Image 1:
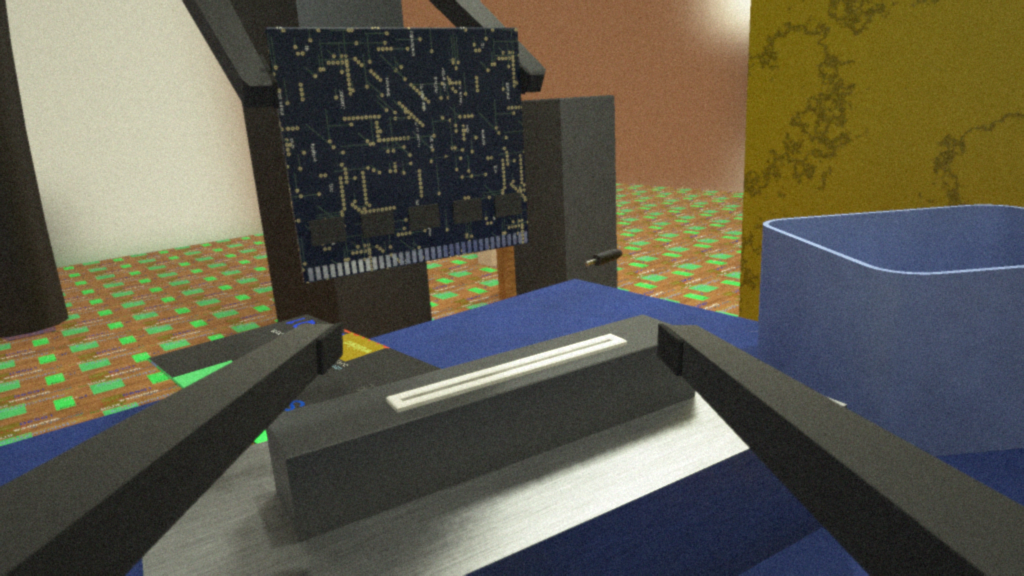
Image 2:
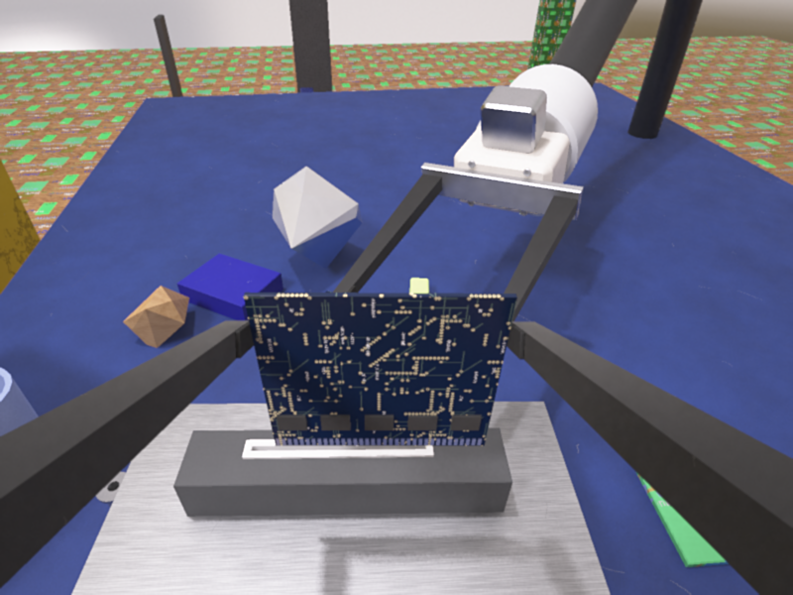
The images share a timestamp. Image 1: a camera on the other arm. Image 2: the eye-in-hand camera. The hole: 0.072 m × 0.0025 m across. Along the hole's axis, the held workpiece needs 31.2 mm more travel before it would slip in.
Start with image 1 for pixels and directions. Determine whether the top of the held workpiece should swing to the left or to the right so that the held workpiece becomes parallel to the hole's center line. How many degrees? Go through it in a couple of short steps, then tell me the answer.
Bottom at (425, 261)
50 mm back along its center line: (408, 84)
If it were straight, that would be at (408, 84)
The difference has a component of 0.0 px to the right
At about 3.65 px/mm, that's 0.0 / 3.65 = 0.0 mm
Its top leans asin(0.0 / 50) = 0° that way
=> 0°

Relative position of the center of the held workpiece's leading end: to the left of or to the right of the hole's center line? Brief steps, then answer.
Bottom at (425, 261), hole at (515, 366)
Gap along the axis ≈ 31.2 mm
Pushed straight in, it lands at (434, 359)
Its miss has a component of 80.2 px to the left
Scale that way ≈ 3.32 px/mm
Offset = 80.2 / 3.32 = 24.2 mm
=> left

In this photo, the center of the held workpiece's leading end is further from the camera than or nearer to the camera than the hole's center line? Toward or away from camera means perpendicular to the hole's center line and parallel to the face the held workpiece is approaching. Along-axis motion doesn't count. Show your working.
Image 1: bottom at (425, 261), hole at (515, 366)
Image 2: bottom at (380, 444), hole at (339, 447)
Let g be the gap along the axis, d the offset away from image 1's camera, and s the offset to the right in image 1
s ≈ -24.2 mm
In image 1 it looks 32.5 mm out along the axis: 0.92 g + 0.38 d + 0.03 s = 32.5
In image 2 it looks -0.6 mm out along the axis: 0.58 g - 0.68 d + 0.45 s = -0.6
Solving: g = 31.3 mm, d = 11.6 mm
=> further

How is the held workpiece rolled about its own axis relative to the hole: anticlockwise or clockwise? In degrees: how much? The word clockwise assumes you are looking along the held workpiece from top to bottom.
1° clockwise
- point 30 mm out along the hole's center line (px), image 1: (509, 267)
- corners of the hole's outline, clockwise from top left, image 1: (402, 396), (607, 338), (612, 340), (405, 399)
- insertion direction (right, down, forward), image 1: [0.06, 0.96, 0.27]
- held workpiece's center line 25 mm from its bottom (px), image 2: (380, 395)
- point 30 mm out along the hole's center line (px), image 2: (335, 399)
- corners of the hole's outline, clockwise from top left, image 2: (253, 445), (424, 443), (424, 448), (252, 450)
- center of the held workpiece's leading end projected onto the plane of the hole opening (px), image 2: (380, 493)
